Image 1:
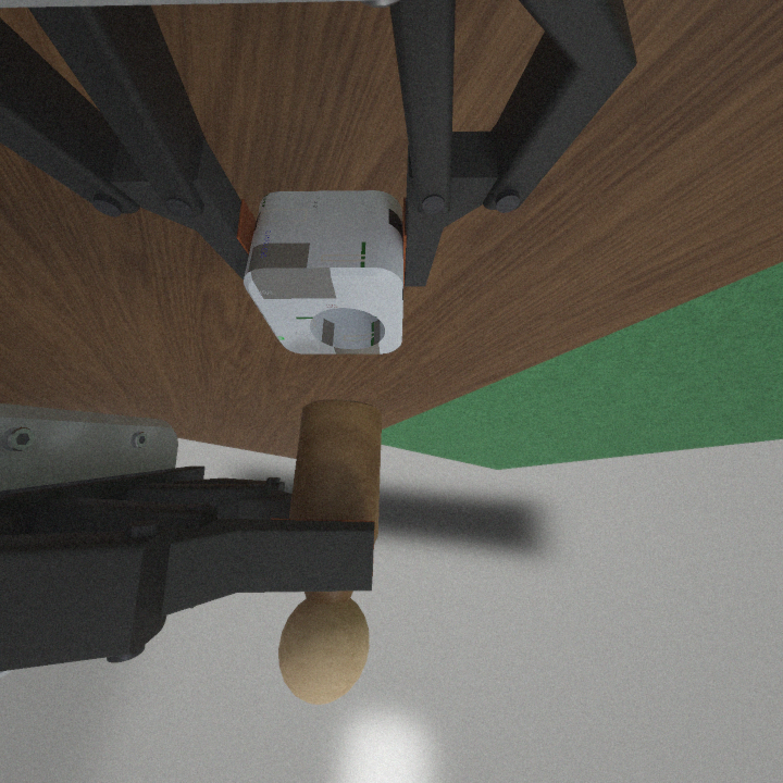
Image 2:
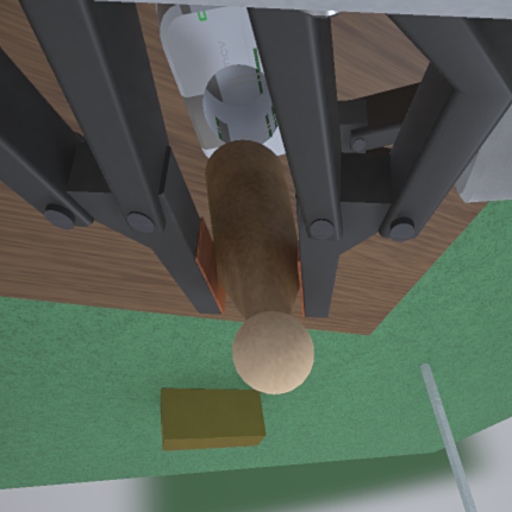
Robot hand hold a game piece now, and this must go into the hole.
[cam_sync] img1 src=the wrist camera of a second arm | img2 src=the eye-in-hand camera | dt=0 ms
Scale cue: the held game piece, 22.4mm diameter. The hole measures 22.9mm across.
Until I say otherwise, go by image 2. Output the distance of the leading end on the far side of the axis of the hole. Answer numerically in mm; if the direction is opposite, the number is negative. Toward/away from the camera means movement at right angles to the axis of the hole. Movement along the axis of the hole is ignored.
-0.3
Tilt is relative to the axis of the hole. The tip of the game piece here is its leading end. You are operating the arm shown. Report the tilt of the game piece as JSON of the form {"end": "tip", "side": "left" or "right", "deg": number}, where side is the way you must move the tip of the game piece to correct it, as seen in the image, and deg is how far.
{"end": "tip", "side": "left", "deg": 1.6}
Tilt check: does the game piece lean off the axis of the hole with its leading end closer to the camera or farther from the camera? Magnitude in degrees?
1.0° farther
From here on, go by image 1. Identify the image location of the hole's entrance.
(347, 330)
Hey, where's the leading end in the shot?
(342, 411)
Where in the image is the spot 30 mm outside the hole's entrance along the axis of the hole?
(342, 425)
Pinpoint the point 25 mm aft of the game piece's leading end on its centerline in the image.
(335, 504)
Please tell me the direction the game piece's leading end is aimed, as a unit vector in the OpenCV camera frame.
[0.02, -0.94, 0.35]
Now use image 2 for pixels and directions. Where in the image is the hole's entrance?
(243, 110)
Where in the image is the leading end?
(246, 178)
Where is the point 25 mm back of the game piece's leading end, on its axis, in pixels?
(258, 253)
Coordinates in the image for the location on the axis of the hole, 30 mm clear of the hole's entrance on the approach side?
(259, 192)
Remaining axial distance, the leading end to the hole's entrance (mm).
25.1 mm
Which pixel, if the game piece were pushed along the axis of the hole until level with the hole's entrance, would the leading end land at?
(233, 110)
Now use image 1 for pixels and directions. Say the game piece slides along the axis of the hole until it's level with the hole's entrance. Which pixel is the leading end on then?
(347, 335)
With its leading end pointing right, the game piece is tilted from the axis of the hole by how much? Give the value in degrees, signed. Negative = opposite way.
0.8
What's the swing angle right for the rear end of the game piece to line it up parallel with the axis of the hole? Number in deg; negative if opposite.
0.8
